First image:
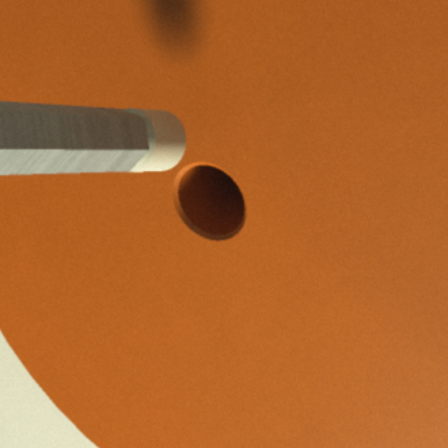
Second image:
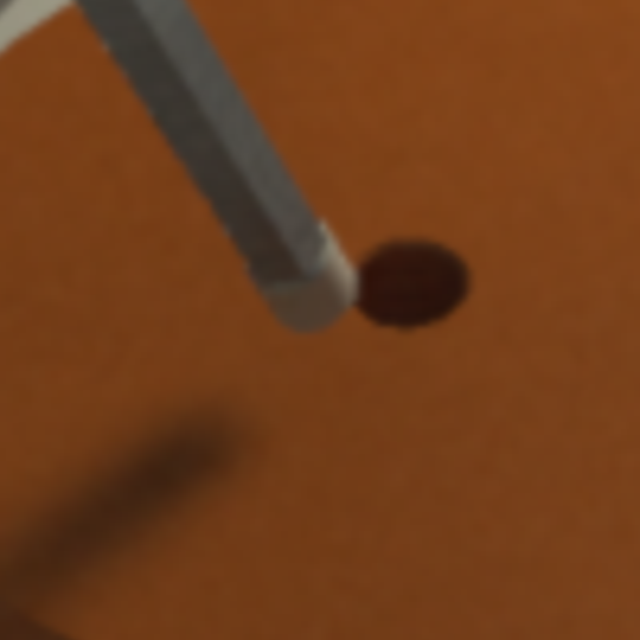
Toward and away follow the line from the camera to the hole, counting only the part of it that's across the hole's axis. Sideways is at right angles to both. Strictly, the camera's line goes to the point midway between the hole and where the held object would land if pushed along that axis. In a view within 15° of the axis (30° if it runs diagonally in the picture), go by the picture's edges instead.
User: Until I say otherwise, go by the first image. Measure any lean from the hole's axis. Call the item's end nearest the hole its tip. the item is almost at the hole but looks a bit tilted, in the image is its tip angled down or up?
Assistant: its tip is angled down.

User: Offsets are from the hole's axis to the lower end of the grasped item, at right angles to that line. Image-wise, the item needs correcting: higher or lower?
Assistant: Lower

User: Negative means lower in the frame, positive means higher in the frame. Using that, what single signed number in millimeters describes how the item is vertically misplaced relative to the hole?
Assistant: +10.4 mm

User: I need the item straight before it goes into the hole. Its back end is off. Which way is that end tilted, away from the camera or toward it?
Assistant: Toward the camera.

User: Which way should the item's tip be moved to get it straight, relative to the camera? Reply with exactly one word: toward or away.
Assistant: toward
